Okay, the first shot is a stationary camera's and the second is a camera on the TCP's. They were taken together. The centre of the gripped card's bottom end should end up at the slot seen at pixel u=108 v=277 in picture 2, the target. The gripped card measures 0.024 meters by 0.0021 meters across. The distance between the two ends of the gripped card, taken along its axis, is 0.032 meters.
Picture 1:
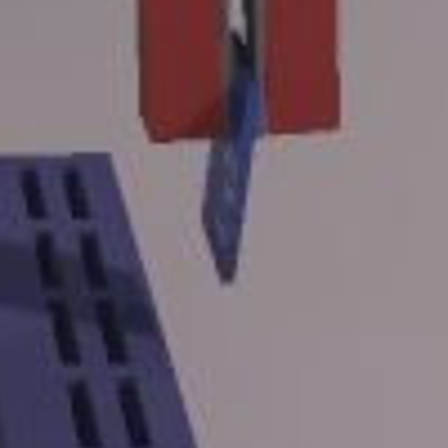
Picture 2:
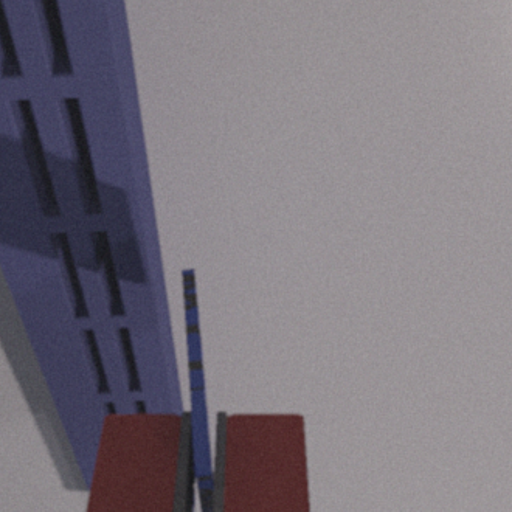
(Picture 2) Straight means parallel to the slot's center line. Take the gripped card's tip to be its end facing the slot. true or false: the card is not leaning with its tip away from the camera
true
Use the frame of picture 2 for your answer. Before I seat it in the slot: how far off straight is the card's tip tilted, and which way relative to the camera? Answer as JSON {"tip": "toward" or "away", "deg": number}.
{"tip": "toward", "deg": 1.8}
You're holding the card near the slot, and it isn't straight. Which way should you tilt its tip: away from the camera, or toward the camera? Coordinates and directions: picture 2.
away
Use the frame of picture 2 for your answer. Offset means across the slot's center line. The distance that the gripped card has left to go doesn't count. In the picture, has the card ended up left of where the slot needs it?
No
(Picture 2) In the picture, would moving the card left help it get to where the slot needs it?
Yes
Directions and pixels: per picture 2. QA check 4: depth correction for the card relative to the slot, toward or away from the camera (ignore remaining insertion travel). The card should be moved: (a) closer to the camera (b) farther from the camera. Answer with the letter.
b
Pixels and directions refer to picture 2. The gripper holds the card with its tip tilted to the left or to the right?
The tip is tilted to the left.
